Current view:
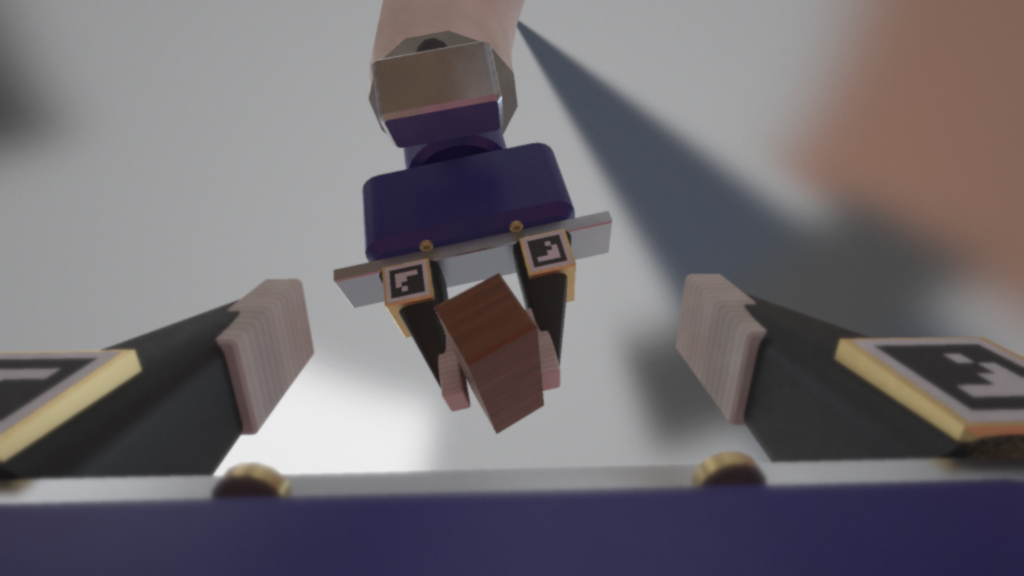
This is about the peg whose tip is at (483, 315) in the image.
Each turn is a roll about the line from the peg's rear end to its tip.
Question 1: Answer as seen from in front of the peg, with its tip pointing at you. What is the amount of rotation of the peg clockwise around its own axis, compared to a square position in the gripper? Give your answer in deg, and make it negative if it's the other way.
-19
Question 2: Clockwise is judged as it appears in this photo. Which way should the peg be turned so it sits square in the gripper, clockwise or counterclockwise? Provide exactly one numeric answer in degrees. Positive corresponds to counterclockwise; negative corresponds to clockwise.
-19
